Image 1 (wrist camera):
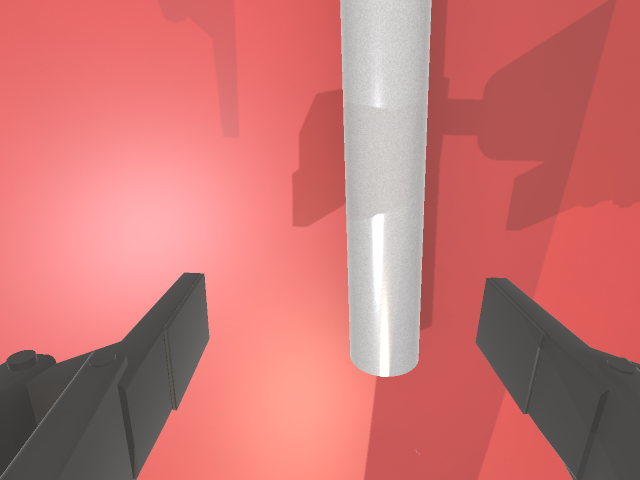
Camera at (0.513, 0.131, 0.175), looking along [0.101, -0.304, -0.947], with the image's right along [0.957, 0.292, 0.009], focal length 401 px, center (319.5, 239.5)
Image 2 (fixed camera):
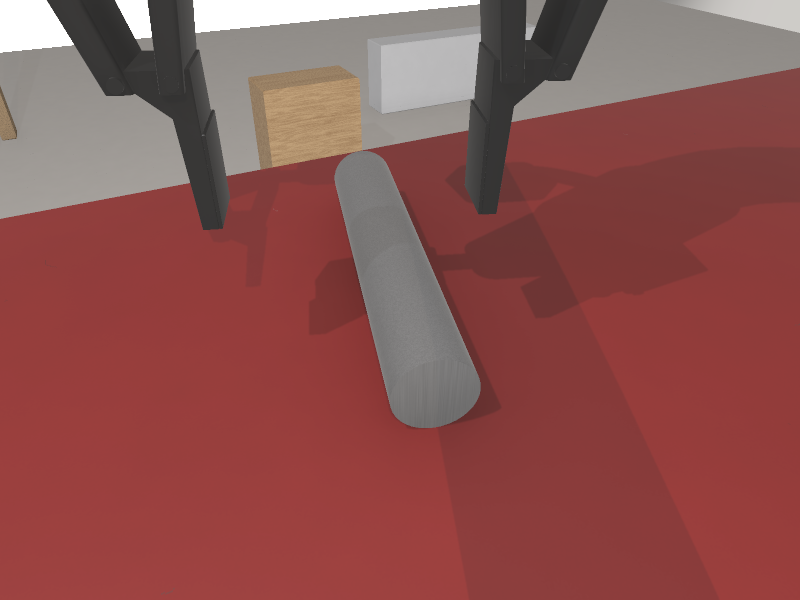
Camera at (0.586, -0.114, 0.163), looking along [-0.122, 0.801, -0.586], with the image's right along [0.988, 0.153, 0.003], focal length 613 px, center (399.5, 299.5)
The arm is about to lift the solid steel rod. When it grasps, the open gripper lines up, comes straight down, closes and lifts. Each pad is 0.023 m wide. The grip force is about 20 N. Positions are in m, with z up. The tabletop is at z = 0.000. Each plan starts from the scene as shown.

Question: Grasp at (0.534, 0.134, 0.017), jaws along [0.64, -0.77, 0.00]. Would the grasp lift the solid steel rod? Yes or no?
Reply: No

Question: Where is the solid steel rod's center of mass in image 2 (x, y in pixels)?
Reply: (389, 258)

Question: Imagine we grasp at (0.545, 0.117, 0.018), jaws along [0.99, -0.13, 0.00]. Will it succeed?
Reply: No.
